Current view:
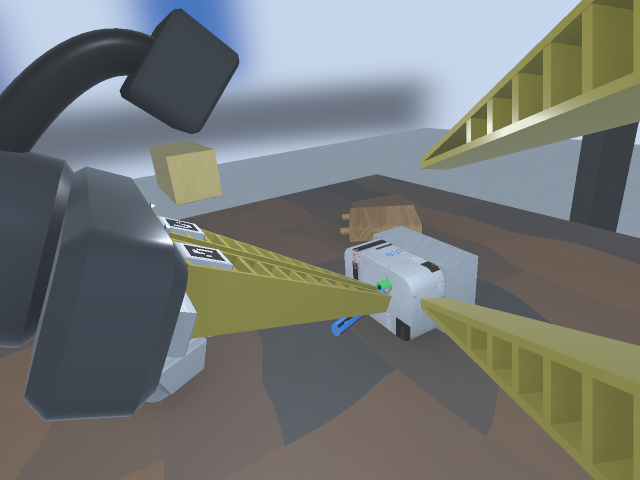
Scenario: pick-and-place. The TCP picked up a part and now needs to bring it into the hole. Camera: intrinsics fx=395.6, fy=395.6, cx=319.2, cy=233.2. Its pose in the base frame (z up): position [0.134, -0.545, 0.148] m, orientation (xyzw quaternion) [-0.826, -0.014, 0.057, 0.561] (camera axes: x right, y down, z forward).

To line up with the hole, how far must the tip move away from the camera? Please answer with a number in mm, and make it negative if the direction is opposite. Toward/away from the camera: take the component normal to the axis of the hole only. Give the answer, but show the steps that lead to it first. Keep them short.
Tip at (387, 289), hole at (379, 288)
Gap along the axis ≈ 1.1 mm
Pushed straight in, it lands at (389, 289)
Its miss has a component of 8.3 px toward the camera
Scale that way ≈ 0.94 px/mm
Offset = 8.3 / 0.94 = 8.8 mm
So: 8.8

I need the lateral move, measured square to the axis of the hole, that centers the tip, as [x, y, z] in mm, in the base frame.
[-5.0, 7.1, -3.2]

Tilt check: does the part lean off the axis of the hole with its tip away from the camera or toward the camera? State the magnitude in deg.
13° away

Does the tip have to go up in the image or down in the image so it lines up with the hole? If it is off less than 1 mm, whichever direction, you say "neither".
up

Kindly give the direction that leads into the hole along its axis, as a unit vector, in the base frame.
[0.82, 0.57, 0.00]

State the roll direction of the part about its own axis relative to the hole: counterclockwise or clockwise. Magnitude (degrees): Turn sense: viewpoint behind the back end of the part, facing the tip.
Unclear from this view: somewhere between 16° clockwise and 50° counterclockwise. I'd look again from closer, or from another side.

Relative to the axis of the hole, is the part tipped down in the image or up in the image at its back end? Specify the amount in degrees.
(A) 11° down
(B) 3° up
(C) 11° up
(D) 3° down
A

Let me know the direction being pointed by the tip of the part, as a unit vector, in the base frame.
[0.61, 0.79, 0.03]

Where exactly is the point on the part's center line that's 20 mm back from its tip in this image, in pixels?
(366, 306)

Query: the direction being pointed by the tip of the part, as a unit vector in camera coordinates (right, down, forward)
[0.68, -0.34, 0.65]
